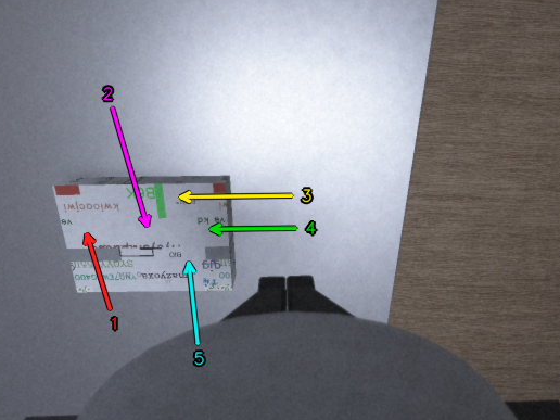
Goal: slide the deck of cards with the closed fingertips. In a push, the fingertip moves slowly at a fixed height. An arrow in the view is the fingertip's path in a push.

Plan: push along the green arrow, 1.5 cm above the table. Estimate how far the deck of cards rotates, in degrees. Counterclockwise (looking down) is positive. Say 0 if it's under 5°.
0
